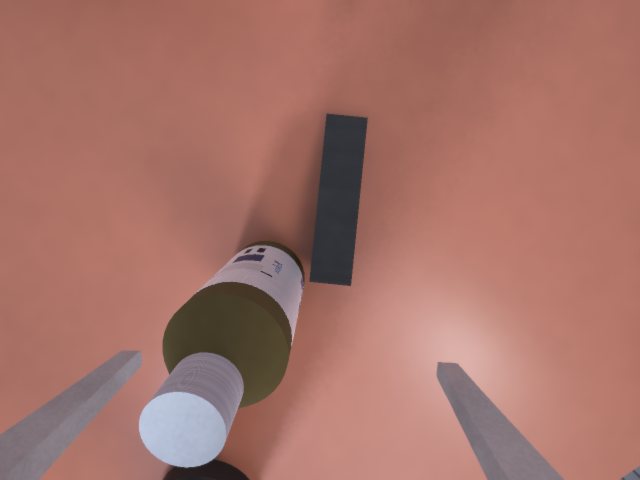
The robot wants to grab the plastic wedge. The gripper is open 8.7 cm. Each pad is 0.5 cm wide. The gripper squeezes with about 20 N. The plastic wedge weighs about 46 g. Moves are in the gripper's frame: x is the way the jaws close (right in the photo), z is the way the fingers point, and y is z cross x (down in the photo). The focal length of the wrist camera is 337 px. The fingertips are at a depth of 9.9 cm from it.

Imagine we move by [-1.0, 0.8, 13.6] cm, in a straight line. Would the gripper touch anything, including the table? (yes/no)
yes

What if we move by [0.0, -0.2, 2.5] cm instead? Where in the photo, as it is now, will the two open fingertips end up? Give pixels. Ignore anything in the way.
[178, 313] and [416, 321]
